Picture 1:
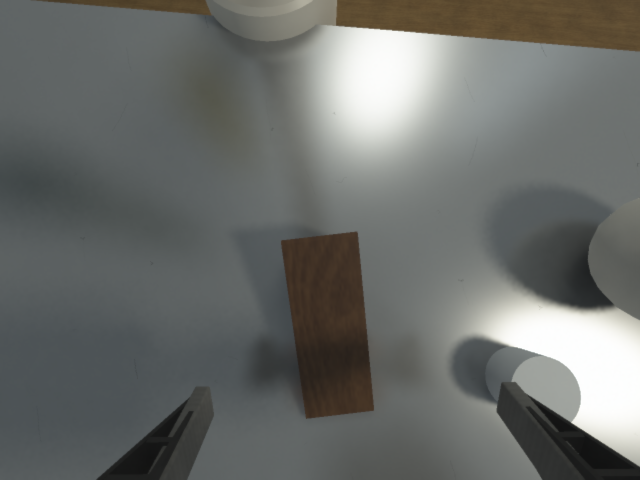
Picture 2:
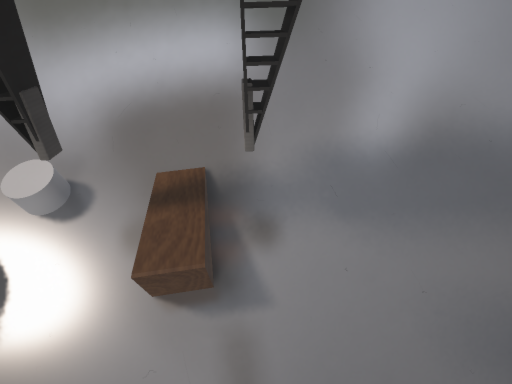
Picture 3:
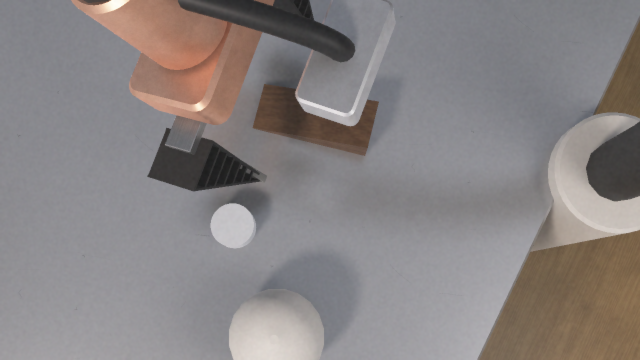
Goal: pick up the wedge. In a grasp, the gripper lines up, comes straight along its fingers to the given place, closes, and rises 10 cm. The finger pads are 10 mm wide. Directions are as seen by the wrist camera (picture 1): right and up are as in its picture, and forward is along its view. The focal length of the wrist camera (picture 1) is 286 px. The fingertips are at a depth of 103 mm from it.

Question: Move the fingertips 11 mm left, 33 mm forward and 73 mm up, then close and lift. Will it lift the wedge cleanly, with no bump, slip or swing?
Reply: No
